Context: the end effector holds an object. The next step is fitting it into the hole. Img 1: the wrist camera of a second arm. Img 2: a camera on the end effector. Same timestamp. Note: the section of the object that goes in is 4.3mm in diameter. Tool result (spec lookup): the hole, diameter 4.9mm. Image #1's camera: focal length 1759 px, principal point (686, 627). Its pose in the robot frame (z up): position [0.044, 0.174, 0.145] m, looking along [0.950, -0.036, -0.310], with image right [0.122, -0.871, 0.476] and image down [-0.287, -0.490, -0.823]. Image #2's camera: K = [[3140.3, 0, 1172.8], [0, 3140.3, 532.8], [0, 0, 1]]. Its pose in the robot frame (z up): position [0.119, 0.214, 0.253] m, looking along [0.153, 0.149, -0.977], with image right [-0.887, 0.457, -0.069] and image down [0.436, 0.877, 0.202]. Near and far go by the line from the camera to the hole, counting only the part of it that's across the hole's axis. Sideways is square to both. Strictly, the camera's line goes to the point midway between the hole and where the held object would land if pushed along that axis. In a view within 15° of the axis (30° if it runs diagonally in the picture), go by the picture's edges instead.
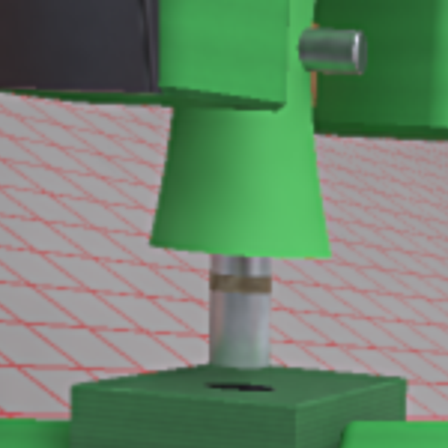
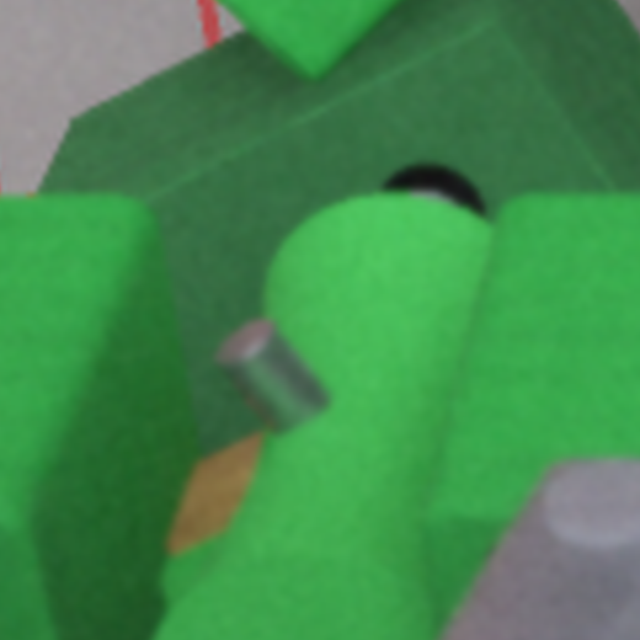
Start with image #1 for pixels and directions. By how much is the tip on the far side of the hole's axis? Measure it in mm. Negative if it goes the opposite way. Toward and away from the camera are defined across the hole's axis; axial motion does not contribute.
0.1
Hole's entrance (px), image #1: (240, 387)
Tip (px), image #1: (239, 364)
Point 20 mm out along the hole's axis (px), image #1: (248, 101)
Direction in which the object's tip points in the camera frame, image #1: [-0.08, 0.97, 0.24]
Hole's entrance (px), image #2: (431, 209)
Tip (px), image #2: (426, 229)
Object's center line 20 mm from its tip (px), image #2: (372, 461)
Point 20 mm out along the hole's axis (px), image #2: (365, 442)
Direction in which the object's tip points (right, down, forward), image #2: [-0.08, -0.57, 0.82]
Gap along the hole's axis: 1.6 mm
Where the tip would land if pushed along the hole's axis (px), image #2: (431, 212)
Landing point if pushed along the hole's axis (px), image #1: (239, 386)
